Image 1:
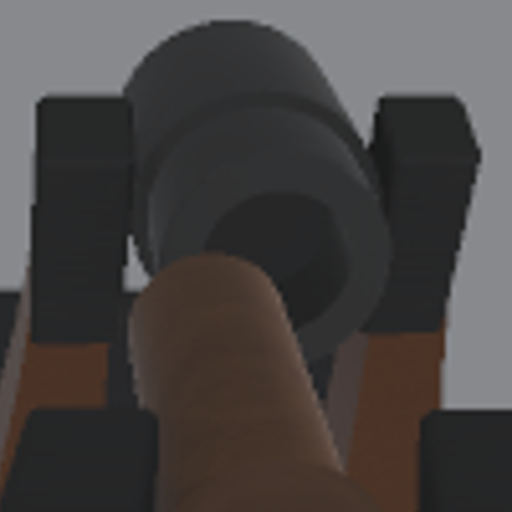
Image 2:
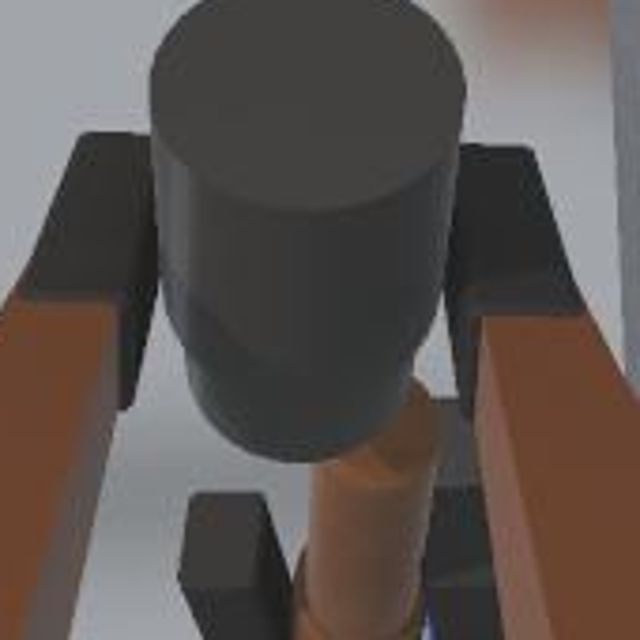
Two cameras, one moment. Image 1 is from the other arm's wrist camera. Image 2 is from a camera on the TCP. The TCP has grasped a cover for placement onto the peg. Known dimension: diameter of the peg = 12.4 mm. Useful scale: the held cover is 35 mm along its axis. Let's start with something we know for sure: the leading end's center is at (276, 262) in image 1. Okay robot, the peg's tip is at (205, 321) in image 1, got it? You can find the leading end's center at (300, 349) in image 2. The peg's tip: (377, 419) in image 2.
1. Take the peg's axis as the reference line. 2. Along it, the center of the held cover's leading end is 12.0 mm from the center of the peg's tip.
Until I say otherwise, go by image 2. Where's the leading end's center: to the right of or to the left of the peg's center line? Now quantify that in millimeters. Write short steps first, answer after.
Leading end at (300, 349), peg at (377, 419)
Gap along the axis ≈ 12.0 mm
Pushed straight on, it lands at (297, 422)
Its miss has a component of 80.0 px to the left
Scale that way ≈ 10.41 px/mm
Offset = 80.0 / 10.41 = 7.7 mm
Answer: Left, 7.7 mm
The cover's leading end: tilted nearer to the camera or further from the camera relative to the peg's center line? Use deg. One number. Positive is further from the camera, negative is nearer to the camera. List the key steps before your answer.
Leading end at (300, 349)
30 mm back along its center line: (306, 121)
If it were straight, that would be at (308, 122)
The difference has a component of 0.9 px further from the camera
At about 10.12 px/mm, that's 0.9 / 10.12 = 0.1 mm
Its back end leans asin(0.1 / 30) = 0° that way
Answer: 0
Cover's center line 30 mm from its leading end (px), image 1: (232, 141)
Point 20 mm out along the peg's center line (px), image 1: (179, 222)
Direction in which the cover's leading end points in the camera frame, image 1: [0.20, 0.21, -0.96]
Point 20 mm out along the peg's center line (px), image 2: (390, 292)
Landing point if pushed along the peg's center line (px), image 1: (300, 325)
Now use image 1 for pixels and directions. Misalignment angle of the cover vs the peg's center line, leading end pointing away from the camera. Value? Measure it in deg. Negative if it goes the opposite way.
0
